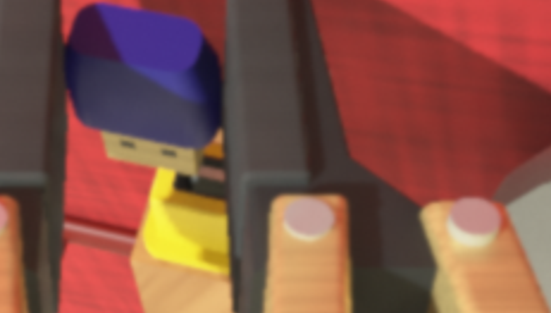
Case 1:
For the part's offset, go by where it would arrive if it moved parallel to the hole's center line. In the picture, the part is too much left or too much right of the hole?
Too much left
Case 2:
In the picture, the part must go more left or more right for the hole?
More right
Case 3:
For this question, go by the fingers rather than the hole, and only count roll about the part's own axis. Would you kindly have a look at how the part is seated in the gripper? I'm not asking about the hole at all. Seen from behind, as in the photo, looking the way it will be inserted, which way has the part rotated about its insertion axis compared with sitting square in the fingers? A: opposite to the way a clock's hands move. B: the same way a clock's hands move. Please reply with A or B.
B
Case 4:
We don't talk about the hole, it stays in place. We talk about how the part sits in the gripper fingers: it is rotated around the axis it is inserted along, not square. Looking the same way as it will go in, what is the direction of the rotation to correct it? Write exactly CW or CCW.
CCW
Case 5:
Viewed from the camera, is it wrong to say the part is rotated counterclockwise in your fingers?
Yes
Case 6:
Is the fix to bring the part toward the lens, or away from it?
Toward the lens, 2.2 mm.
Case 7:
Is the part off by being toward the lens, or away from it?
Away from the lens, 2.2 mm.
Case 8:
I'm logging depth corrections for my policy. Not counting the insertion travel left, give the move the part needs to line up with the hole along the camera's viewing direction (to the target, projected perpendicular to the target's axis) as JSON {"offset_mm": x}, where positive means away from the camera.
{"offset_mm": -2.2}
